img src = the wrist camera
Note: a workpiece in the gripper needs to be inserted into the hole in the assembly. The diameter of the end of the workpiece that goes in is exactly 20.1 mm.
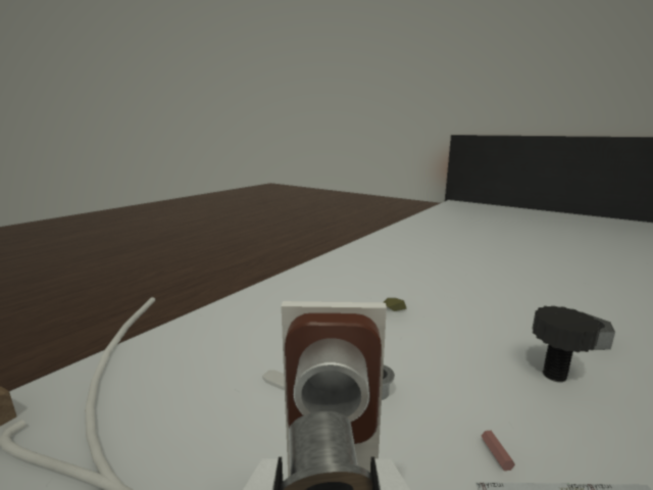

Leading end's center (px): [319, 428]
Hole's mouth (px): [331, 396]
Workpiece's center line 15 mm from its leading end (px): [325, 479]
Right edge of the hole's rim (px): [361, 398]
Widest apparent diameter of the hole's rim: 60 px
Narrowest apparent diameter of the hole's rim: 50 px
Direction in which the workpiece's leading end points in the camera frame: [-0.12, -0.58, 0.80]
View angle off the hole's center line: 39 deg
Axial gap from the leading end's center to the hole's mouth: 9 mm
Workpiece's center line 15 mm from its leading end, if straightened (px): [317, 469]
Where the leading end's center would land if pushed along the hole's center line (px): [321, 408]
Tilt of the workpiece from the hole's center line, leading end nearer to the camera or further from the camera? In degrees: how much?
Nearer, 18 deg
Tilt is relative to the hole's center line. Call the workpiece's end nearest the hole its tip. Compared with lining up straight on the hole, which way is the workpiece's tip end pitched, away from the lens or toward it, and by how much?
Toward the lens, 18°
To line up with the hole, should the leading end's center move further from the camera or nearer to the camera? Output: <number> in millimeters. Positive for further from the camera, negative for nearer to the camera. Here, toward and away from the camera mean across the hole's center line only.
-5
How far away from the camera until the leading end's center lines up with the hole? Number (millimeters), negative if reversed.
-5
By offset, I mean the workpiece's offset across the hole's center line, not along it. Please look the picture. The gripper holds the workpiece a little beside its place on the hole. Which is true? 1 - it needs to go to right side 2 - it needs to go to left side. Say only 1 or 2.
1
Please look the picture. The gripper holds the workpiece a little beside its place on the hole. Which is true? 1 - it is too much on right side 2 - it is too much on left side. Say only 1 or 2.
2
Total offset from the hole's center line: 6 mm
